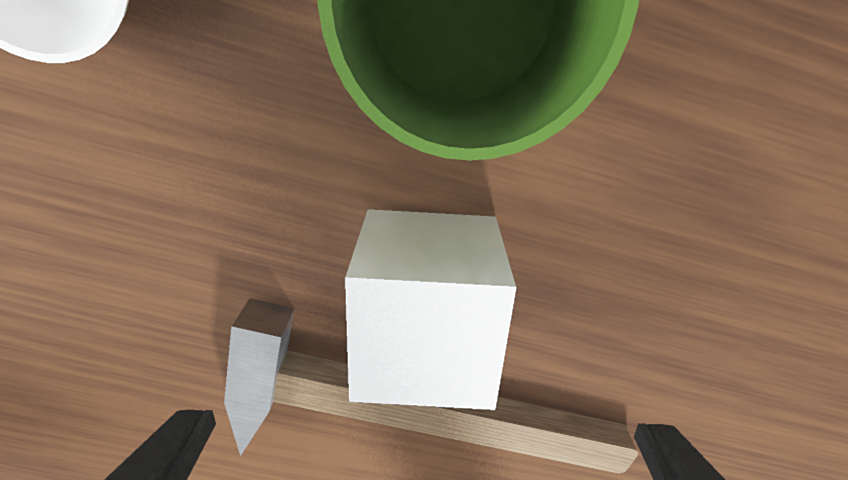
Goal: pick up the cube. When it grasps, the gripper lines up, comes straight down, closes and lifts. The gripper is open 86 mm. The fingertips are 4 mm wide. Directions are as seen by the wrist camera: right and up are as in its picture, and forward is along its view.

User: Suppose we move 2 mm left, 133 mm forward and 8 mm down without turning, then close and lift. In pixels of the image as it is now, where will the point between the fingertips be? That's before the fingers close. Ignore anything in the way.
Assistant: (421, 331)

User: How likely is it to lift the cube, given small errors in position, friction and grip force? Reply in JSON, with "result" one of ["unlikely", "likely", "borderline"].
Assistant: {"result": "likely"}
